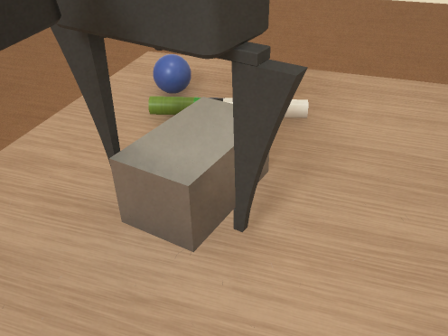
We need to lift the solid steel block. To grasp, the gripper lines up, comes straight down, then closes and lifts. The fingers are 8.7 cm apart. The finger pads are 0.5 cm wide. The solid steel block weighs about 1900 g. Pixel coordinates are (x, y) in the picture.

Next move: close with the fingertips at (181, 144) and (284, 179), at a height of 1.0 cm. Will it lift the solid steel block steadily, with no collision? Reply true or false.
false
